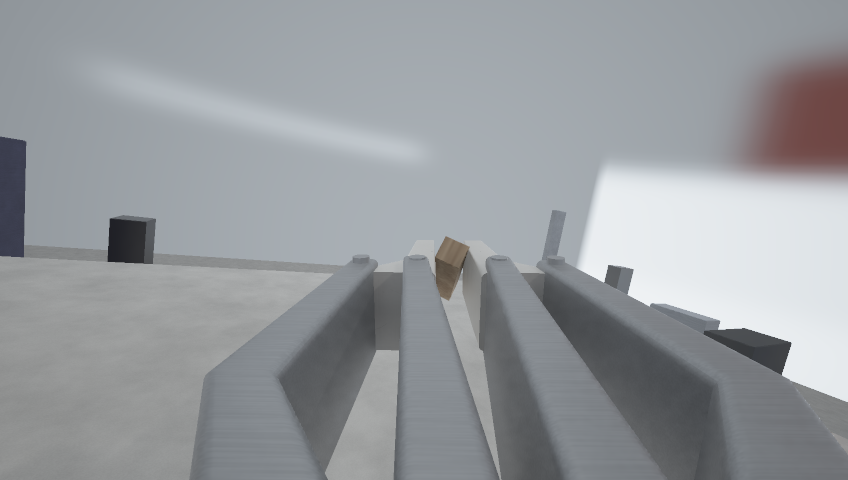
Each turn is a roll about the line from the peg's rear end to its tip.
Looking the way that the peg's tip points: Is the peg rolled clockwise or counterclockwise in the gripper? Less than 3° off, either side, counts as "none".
Clockwise
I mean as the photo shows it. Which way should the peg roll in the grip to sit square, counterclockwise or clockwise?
Counterclockwise
